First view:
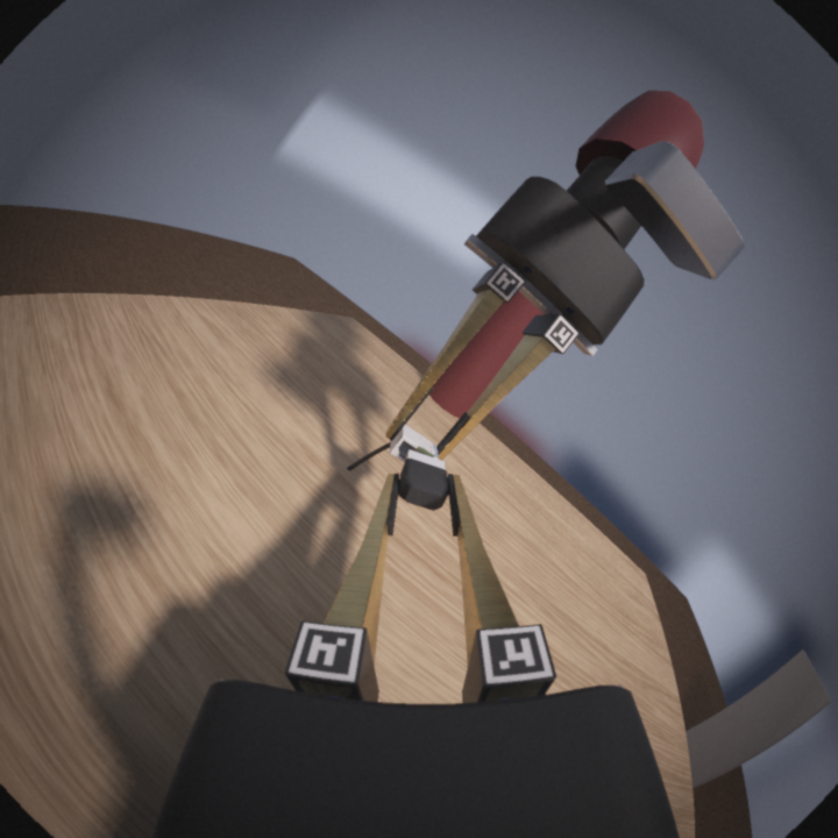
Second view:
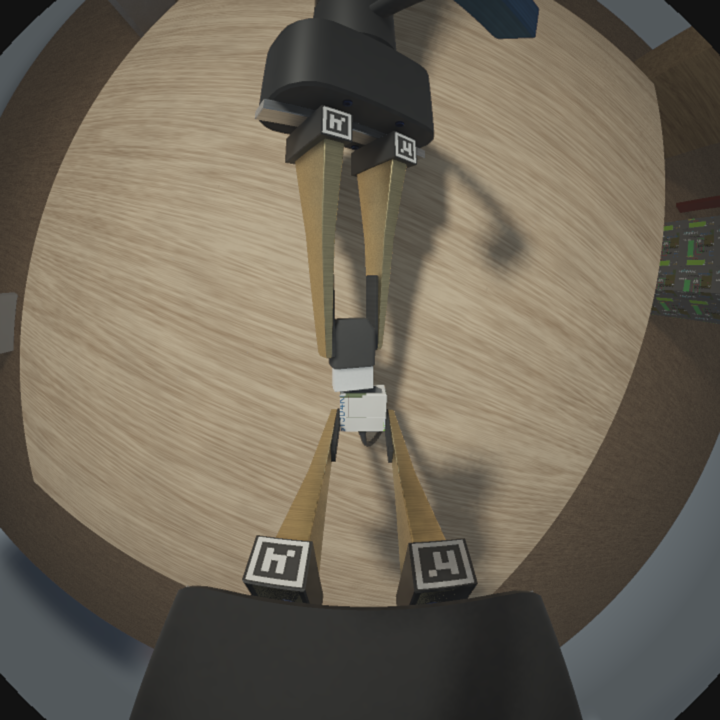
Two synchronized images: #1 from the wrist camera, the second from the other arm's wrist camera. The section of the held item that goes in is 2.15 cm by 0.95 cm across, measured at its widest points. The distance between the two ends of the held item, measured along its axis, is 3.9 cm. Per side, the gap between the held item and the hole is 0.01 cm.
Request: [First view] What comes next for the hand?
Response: Swing the held item's tail end 3° right and 4° towards the camera, pivoting on its tip. Twist it 16° clockwise, as seen from its tail end. Move the held item 5 mm left and 3 mm towards the camera. Then guide it straight in.
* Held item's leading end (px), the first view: (423, 462)
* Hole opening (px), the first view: (414, 456)
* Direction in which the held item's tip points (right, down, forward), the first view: [0.02, -0.36, 0.93]
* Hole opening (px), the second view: (362, 389)
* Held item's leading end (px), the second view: (351, 387)
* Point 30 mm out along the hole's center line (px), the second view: (363, 338)
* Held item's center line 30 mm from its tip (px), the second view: (351, 334)
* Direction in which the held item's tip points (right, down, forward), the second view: [0.00, 0.96, 0.26]
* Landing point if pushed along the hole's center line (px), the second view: (351, 390)
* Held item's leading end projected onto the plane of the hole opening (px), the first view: (423, 461)
